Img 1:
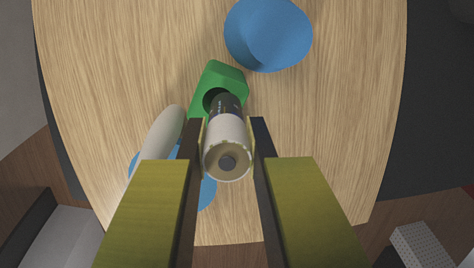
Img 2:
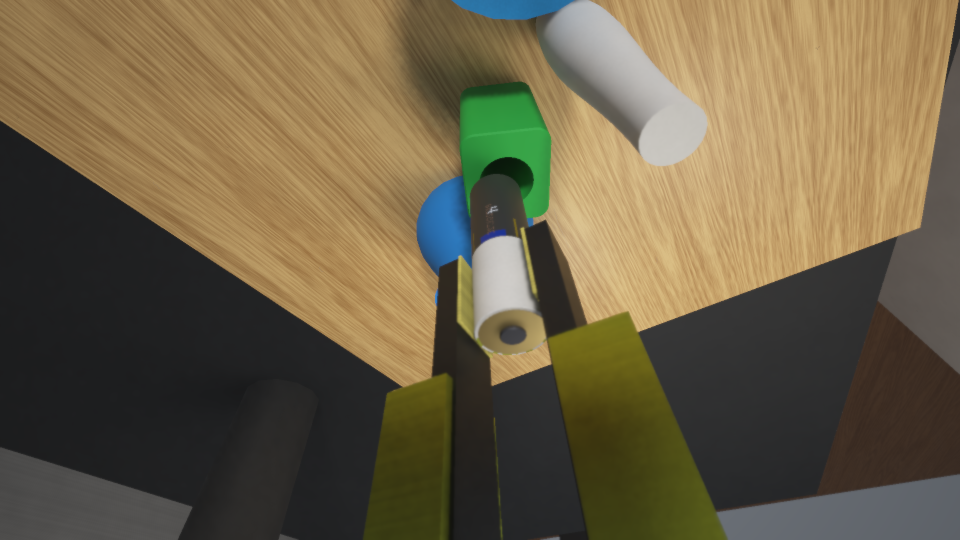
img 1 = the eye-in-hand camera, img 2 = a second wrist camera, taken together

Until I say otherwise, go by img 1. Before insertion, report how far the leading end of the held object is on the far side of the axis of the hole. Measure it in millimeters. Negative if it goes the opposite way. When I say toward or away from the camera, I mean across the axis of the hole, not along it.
0
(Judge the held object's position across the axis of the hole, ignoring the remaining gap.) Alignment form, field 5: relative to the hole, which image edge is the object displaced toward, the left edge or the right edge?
Right edge
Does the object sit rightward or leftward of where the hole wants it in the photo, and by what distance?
Rightward, 6 mm
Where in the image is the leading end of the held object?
(226, 106)
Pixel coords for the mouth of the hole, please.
(218, 102)
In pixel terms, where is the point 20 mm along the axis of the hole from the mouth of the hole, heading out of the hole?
(217, 112)
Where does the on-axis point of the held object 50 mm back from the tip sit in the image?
(226, 140)
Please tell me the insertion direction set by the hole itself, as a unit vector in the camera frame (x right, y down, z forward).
[-0.05, -0.43, 0.90]
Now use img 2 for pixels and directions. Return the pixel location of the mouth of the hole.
(506, 182)
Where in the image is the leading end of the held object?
(495, 196)
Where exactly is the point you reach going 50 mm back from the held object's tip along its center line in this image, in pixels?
(506, 282)
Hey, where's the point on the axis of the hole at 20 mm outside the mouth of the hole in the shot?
(511, 208)
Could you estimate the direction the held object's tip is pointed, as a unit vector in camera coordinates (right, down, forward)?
[-0.02, -0.67, 0.74]
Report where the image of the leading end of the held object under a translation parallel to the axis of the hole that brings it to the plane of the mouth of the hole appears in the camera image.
(494, 187)
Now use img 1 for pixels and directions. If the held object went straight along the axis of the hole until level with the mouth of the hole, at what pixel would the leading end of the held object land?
(226, 103)
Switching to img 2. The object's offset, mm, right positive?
-5 mm
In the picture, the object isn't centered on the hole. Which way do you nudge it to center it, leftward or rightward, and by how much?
Rightward, 5 mm
